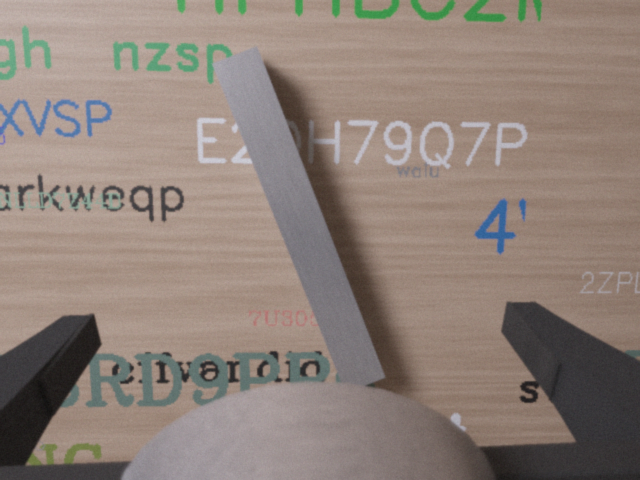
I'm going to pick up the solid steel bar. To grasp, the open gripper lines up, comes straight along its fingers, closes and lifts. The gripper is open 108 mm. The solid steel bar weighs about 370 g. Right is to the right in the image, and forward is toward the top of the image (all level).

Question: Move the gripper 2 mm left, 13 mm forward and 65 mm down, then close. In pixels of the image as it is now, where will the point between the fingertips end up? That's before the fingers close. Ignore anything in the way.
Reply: (298, 237)

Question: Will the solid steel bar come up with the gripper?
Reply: No
